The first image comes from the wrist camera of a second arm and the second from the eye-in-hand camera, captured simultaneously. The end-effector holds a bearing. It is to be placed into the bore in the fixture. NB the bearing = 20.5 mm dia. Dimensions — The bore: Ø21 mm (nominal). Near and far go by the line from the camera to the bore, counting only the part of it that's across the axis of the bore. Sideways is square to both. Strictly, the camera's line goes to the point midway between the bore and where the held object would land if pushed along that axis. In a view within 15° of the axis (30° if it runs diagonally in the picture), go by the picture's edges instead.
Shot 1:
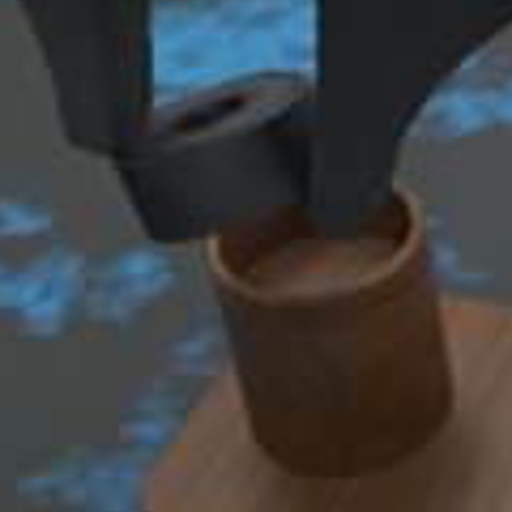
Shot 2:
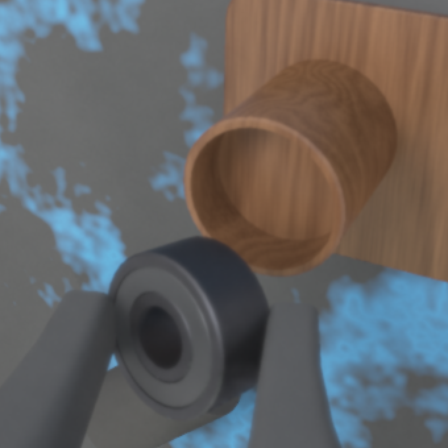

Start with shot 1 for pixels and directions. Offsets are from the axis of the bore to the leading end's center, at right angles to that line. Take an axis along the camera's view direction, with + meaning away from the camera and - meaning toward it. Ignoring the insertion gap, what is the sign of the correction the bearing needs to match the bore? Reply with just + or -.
+

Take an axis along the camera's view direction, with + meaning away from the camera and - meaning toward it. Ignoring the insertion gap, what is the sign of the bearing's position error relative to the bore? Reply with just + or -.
-

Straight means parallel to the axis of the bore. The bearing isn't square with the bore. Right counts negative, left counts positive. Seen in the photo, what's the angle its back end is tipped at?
11°

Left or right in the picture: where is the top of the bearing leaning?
Left

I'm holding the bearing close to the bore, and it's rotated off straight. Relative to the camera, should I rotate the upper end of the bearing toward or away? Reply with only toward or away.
toward

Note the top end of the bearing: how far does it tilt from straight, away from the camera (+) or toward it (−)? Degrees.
18°

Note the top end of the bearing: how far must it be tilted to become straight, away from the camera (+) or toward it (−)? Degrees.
-18°

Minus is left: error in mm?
-6.2 mm
